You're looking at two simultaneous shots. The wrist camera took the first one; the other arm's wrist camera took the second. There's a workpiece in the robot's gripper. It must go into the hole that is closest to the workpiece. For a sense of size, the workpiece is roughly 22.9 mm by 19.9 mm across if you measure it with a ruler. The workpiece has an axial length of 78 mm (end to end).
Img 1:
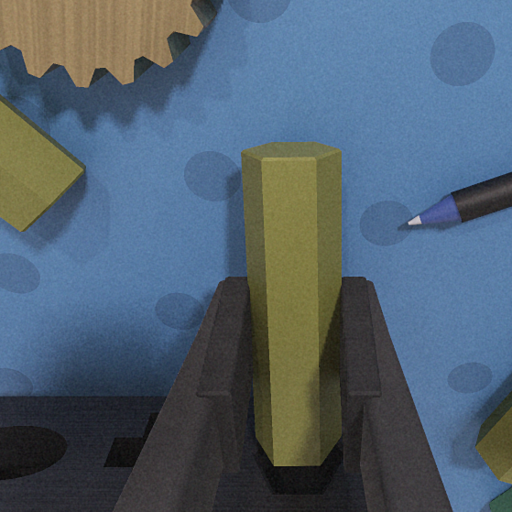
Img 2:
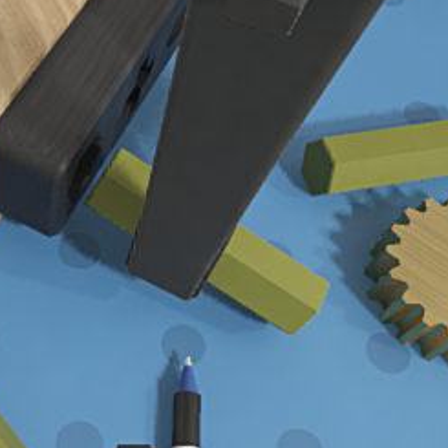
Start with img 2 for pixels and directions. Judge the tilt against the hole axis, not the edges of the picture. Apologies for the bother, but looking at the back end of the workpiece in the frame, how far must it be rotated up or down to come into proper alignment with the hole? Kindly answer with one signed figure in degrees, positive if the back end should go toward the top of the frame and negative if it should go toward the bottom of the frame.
+7°
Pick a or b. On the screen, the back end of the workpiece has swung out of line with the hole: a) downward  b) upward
a
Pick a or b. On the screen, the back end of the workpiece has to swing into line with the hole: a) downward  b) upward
b
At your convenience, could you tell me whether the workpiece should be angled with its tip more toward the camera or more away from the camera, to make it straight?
Away
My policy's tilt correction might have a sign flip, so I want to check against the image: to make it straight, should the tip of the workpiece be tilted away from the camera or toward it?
The tip should be tilted away from the camera.
